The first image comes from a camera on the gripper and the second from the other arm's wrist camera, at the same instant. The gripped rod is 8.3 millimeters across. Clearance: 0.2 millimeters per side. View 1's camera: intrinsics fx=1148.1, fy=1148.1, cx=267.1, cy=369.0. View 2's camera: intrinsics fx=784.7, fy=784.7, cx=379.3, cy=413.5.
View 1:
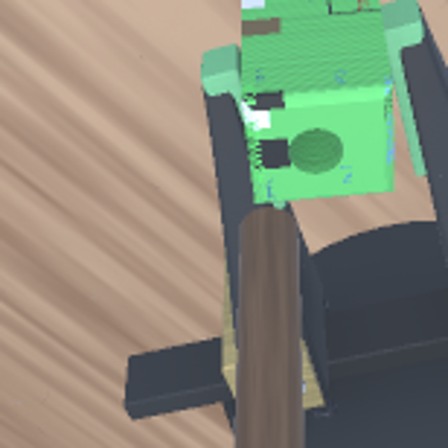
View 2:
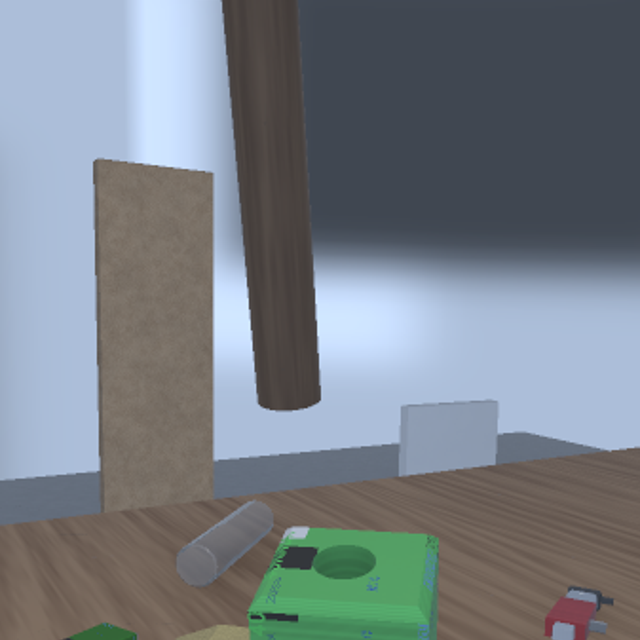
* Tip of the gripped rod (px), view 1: (269, 230)
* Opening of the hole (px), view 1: (316, 151)
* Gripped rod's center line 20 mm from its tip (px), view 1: (269, 332)
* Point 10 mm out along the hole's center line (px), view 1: (319, 192)
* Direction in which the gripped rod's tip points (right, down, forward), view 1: [0.00, -0.74, 0.67]
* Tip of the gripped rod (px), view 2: (289, 399)
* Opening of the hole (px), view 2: (344, 561)
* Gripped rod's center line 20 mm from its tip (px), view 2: (278, 244)
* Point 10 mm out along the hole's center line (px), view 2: (342, 495)
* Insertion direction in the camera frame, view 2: [0.01, 0.93, 0.37]
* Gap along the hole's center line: 21.8 mm
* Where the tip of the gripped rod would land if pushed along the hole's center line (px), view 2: (297, 544)
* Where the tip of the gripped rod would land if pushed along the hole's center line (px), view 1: (266, 136)

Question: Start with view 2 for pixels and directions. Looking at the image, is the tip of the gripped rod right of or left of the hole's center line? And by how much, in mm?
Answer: 6.3 mm left

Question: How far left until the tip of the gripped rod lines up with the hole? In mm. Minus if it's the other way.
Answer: -6.3

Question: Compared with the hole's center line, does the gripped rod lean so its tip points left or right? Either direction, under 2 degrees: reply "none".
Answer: none

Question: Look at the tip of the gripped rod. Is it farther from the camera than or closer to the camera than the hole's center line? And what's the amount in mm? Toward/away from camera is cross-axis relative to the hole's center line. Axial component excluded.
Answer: 5.1 mm farther

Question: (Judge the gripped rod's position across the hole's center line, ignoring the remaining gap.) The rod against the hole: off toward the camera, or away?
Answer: away

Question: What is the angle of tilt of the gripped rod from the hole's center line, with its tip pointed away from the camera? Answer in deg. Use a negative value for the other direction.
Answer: 0
